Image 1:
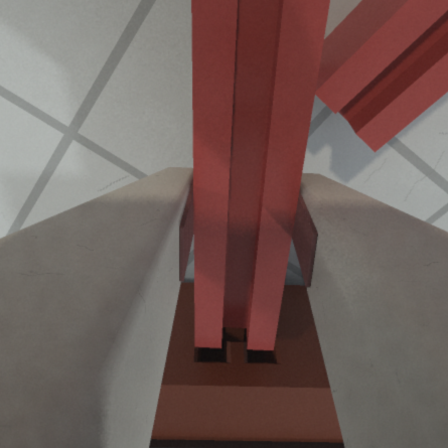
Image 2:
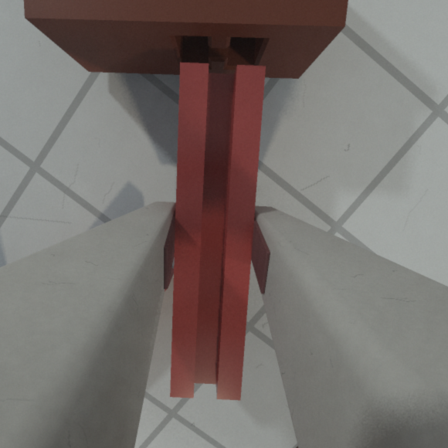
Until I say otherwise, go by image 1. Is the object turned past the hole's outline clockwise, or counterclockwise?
clockwise
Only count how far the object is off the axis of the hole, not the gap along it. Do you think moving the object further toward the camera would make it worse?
Yes
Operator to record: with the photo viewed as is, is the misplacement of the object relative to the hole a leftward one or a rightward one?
Leftward
